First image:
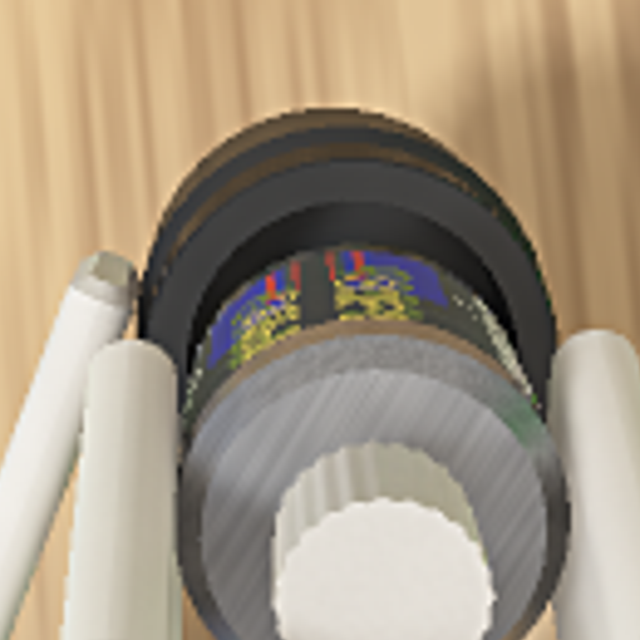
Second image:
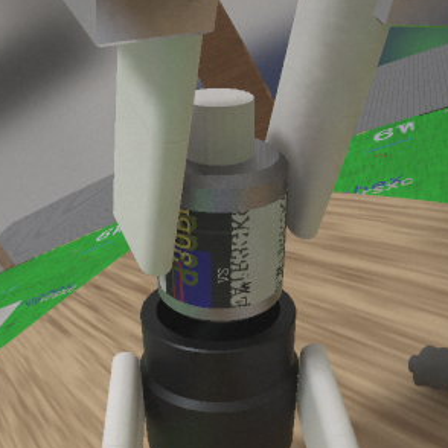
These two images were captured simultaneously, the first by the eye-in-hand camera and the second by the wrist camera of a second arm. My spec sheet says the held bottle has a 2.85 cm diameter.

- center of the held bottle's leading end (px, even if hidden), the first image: [353, 400]
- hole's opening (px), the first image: [353, 366]
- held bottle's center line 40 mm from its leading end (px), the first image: [379, 568]
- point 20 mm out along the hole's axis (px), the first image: [368, 417]
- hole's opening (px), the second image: [218, 306]
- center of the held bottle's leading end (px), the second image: [220, 291]
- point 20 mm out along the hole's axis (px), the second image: [216, 230]
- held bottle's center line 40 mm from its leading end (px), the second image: [218, 125]
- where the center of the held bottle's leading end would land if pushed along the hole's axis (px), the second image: [220, 310]
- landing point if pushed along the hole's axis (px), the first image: [349, 387]
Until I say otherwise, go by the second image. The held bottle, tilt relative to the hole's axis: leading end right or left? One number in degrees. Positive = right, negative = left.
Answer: -1
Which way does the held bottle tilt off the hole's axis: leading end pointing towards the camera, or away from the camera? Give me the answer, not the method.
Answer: away
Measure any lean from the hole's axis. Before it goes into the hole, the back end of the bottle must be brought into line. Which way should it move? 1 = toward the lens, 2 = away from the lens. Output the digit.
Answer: 2
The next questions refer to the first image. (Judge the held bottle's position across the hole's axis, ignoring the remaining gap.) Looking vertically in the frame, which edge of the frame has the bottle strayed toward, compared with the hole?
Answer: The bottom edge
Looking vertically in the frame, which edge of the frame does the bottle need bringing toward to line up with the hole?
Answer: The top edge
